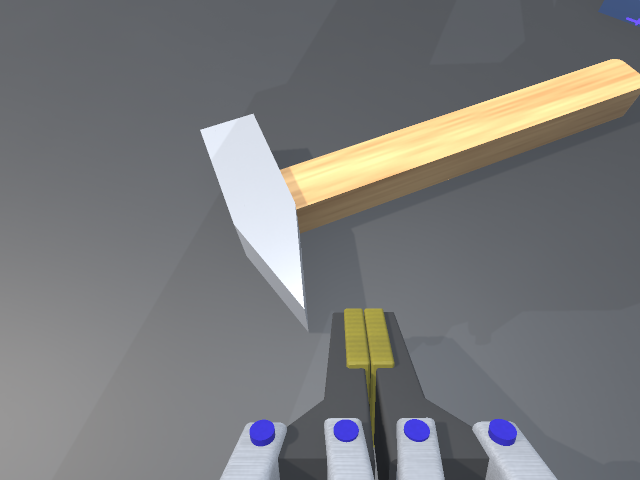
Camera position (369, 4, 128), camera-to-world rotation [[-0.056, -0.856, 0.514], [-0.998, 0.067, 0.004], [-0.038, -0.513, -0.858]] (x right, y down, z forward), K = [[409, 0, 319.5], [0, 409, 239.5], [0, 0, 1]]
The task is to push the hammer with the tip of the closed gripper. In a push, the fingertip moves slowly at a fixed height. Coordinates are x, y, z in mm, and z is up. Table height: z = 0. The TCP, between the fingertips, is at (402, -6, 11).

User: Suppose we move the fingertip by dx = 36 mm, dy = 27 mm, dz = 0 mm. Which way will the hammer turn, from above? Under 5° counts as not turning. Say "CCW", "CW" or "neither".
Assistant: CW
